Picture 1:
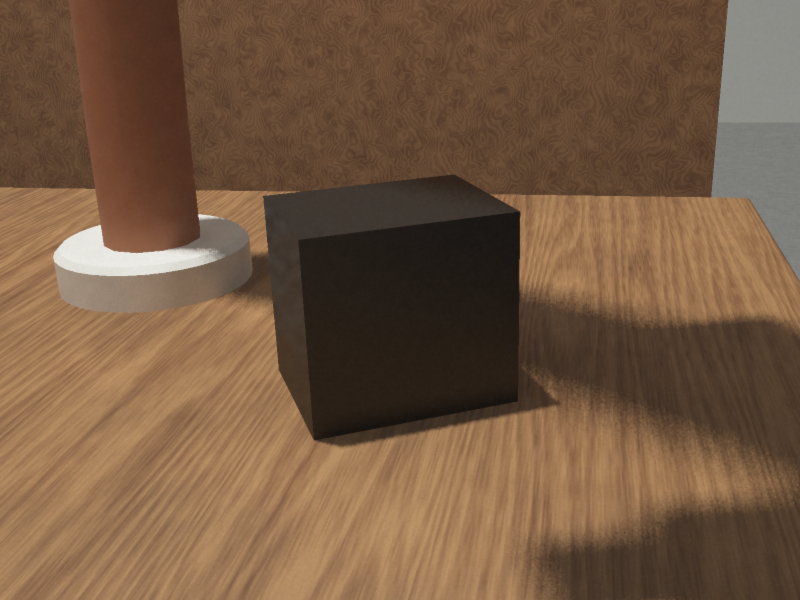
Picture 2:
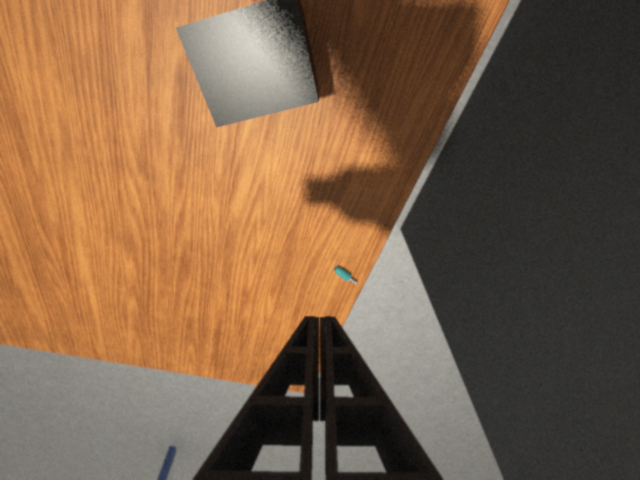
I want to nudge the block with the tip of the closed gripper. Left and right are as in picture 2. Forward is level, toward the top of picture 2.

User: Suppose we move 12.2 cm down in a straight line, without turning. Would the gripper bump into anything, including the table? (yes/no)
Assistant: no
